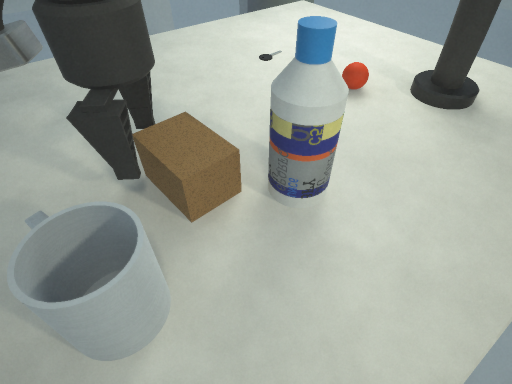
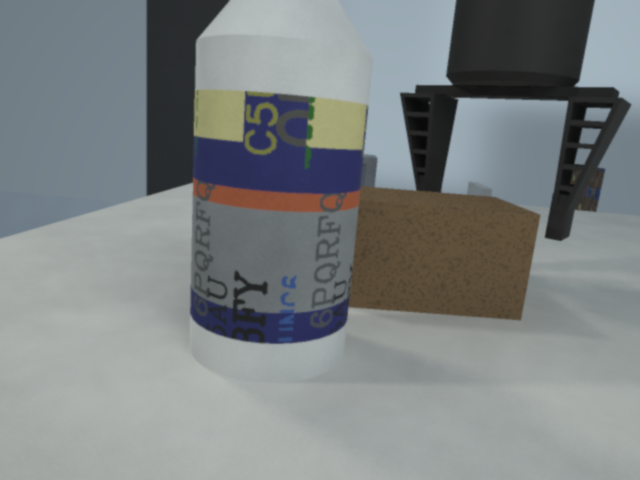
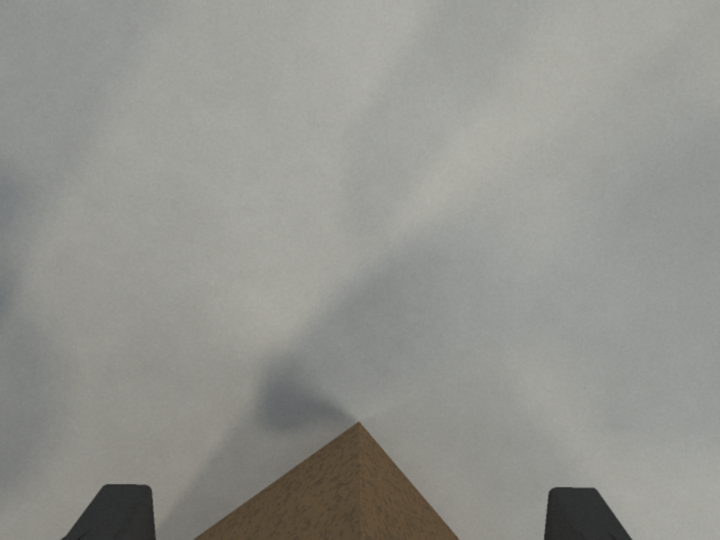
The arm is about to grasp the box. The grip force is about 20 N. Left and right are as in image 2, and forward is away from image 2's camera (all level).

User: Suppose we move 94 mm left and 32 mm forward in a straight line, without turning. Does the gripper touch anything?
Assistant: Yes
